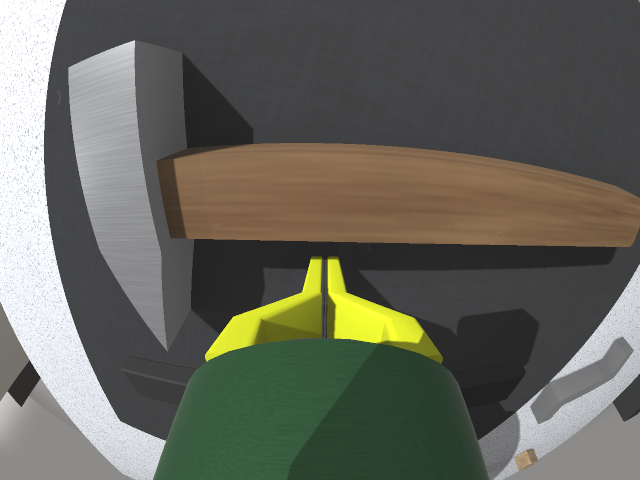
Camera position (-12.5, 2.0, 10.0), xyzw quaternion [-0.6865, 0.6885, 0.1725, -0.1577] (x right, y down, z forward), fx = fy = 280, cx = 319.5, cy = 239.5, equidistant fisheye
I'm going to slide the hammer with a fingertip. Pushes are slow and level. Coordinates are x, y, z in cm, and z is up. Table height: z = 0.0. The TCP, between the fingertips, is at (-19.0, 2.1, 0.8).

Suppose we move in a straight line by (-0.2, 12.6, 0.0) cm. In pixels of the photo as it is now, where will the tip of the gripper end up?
(90, 272)

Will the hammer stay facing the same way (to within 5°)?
No.

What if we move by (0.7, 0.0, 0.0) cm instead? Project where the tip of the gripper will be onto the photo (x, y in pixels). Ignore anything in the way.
(324, 264)
